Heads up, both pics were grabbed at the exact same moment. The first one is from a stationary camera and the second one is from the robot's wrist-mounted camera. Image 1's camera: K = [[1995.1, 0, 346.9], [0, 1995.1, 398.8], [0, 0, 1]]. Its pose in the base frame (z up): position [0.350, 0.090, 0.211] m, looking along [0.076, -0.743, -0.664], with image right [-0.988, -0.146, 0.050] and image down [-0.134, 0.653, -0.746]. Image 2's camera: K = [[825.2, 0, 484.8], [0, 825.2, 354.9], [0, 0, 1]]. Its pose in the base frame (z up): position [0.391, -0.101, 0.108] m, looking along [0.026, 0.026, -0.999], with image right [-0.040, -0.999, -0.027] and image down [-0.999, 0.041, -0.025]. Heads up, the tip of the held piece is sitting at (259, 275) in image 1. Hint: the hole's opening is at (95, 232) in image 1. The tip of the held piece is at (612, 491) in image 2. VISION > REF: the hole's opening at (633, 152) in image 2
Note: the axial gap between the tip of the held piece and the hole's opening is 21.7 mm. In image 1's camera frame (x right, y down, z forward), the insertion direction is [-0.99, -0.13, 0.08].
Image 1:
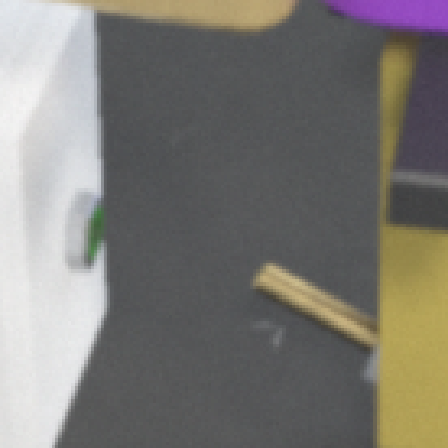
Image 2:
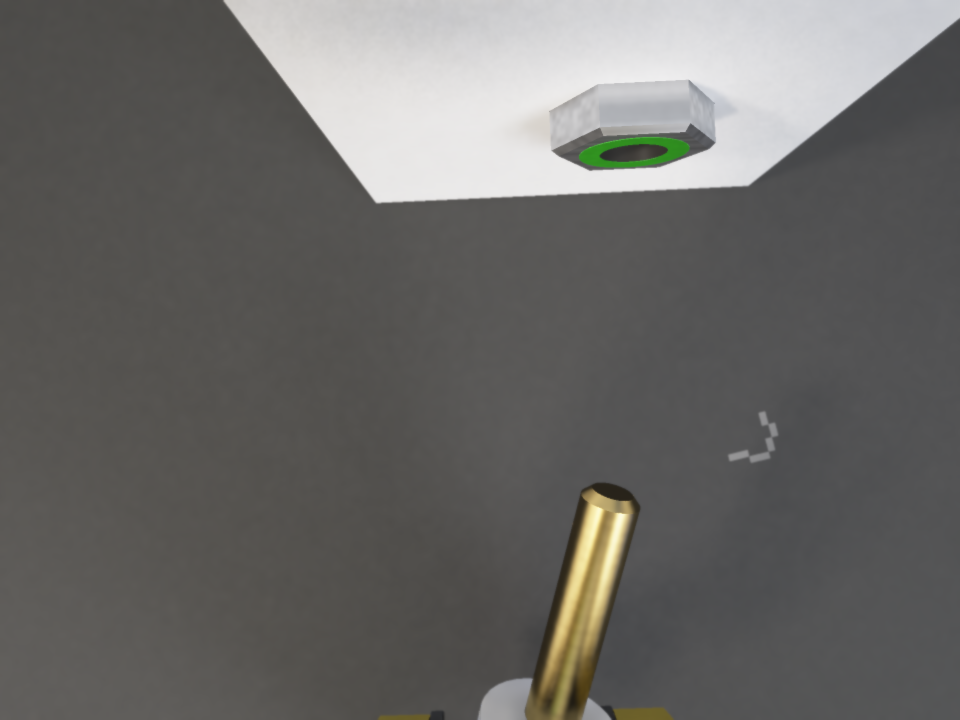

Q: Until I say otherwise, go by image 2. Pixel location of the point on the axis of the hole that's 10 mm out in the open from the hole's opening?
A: (640, 309)
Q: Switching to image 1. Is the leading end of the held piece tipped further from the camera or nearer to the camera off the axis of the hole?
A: further
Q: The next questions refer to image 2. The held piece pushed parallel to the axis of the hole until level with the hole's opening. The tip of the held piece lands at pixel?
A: (598, 162)
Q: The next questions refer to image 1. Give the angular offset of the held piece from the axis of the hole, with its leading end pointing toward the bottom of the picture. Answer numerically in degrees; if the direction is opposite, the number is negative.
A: -21
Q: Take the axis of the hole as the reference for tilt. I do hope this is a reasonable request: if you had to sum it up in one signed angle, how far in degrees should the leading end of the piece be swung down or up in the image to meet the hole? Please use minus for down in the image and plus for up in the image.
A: -21°
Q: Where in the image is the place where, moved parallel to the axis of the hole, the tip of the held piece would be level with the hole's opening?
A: (92, 253)
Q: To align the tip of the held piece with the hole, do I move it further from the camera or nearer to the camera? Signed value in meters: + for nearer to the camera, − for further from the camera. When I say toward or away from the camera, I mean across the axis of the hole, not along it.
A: -0.0004
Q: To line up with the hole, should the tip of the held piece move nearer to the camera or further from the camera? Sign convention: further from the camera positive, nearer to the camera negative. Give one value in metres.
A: 0.0004
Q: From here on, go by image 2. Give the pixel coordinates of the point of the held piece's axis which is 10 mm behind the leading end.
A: (577, 625)
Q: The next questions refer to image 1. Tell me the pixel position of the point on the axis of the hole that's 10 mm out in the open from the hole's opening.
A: (172, 242)
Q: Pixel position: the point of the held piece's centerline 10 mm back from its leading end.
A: (327, 312)
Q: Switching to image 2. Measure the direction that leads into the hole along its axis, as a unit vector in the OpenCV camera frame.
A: [-0.04, -1.00, 0.03]
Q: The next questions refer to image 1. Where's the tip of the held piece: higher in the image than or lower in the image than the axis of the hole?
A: lower
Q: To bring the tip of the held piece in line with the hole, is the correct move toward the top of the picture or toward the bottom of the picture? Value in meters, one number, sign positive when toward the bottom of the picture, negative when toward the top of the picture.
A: -0.0027
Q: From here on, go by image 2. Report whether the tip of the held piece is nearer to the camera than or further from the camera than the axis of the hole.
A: further
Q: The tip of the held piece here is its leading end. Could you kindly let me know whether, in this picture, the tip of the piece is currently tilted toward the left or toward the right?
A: The tip is tilted toward the right.
